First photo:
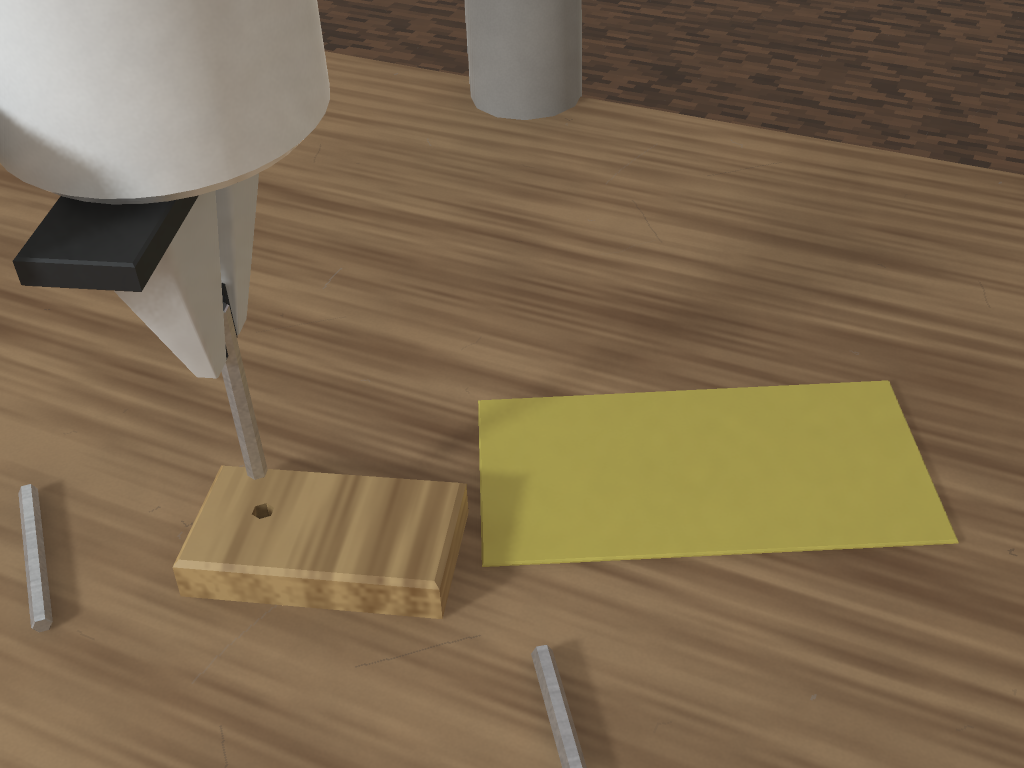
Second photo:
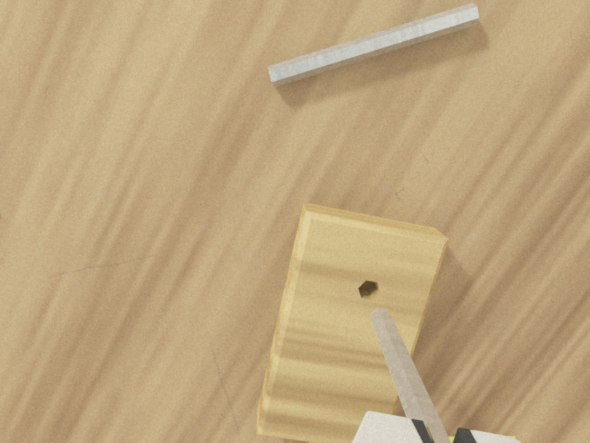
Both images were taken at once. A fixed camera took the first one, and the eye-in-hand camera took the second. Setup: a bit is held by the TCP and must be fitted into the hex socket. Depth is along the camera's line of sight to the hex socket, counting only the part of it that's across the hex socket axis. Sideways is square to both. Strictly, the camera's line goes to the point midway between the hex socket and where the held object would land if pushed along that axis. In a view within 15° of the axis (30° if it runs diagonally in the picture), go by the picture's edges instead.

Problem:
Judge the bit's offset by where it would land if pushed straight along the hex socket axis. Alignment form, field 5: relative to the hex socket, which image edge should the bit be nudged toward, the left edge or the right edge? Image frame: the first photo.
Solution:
Left edge

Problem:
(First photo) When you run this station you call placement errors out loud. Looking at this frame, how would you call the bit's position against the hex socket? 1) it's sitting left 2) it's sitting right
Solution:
2

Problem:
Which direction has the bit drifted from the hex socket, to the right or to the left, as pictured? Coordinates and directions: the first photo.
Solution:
It has drifted to the right.

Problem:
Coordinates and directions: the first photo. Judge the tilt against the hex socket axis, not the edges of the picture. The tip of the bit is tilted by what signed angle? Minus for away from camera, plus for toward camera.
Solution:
-2°

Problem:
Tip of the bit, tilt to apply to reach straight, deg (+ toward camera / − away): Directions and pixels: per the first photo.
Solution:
2°

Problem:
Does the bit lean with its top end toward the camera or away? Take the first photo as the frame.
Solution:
toward
